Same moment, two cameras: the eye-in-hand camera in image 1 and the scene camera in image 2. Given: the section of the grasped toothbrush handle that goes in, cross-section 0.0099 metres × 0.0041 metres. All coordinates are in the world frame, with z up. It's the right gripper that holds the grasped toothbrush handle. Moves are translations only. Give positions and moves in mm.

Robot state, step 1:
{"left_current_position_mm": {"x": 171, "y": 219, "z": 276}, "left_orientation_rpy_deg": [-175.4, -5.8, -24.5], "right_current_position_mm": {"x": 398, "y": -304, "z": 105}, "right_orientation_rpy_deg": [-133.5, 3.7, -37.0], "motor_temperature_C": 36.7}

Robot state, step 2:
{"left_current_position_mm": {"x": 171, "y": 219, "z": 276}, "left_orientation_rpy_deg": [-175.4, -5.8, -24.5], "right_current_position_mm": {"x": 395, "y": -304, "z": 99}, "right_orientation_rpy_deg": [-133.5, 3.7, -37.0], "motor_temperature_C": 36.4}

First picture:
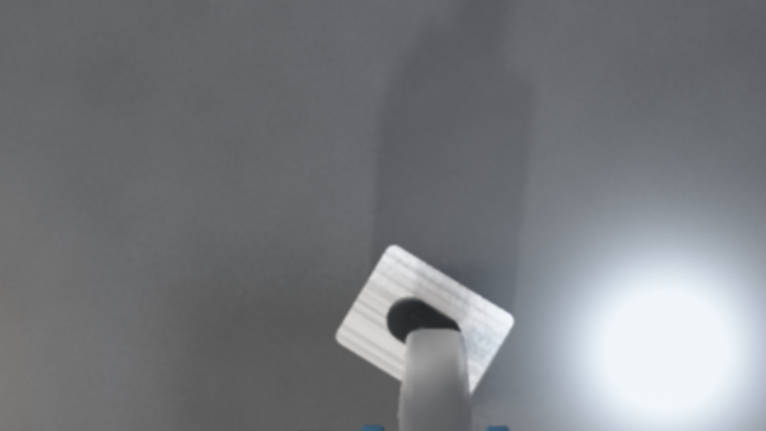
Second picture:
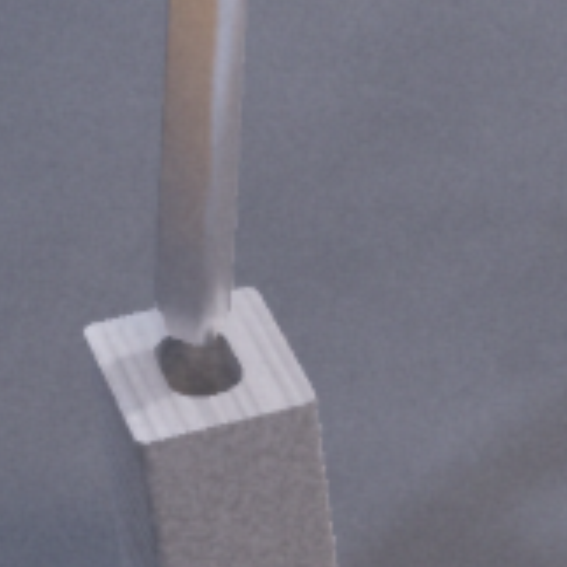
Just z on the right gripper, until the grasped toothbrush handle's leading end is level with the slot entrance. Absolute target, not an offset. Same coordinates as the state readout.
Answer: {"x": 395, "y": -304, "z": 97}
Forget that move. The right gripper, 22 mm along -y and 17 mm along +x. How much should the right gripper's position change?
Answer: {"x": 17, "y": -22, "z": 0}
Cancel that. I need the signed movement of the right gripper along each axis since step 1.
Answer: {"x": -3, "y": 0, "z": -6}
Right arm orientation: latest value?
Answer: [-133.5, 3.7, -37.0]
